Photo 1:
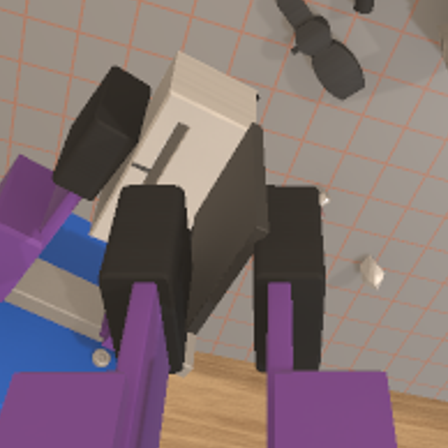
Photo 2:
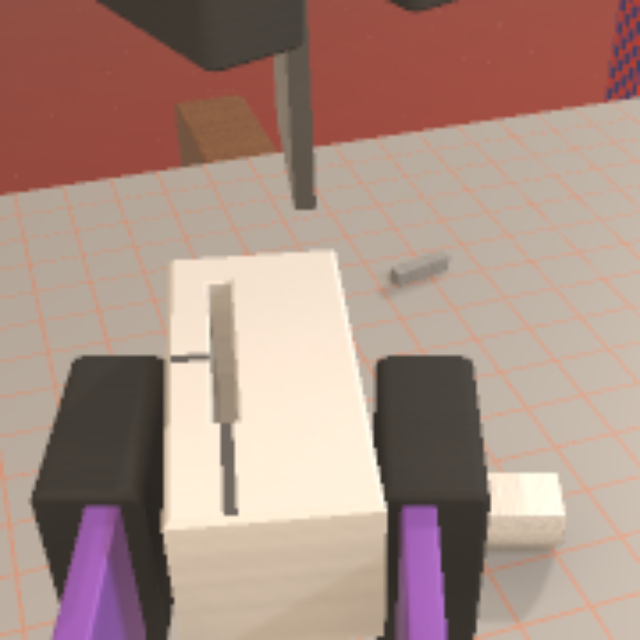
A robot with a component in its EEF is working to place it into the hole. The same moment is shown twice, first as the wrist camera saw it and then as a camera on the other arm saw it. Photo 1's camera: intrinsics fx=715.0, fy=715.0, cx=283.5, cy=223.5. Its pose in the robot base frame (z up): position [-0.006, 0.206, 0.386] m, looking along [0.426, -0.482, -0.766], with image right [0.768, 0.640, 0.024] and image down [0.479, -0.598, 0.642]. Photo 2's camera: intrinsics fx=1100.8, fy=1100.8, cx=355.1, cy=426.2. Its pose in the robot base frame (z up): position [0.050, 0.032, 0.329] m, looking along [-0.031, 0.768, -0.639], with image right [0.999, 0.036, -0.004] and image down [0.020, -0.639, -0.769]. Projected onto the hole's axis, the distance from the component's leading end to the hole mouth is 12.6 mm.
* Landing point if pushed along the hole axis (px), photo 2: (299, 265)
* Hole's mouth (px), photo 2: (221, 345)
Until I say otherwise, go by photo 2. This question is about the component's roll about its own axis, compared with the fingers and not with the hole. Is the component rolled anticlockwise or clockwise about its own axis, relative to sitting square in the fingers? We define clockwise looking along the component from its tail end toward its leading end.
Clockwise
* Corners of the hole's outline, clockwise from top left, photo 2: (207, 282), (229, 280), (237, 419), (211, 421)
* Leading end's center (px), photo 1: (226, 173)
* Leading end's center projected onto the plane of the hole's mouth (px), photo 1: (229, 136)
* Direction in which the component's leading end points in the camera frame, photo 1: [-0.05, -0.59, 0.80]
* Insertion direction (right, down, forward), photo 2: [0.00, 0.76, 0.64]
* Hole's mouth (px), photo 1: (158, 167)
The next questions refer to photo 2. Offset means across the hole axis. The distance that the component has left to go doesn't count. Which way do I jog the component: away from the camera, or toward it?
toward
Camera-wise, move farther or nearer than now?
Nearer
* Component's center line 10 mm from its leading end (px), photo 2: (290, 68)
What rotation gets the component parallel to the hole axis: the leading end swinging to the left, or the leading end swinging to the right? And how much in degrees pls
0°
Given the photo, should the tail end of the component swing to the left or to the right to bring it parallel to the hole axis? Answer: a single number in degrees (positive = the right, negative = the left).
0
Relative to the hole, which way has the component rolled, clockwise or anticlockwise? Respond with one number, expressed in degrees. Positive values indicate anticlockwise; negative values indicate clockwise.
1
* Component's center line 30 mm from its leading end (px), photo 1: (224, 275)
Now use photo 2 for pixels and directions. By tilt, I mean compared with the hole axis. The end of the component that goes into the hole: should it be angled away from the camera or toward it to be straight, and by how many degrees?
Away from the camera, 4°
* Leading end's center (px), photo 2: (295, 162)
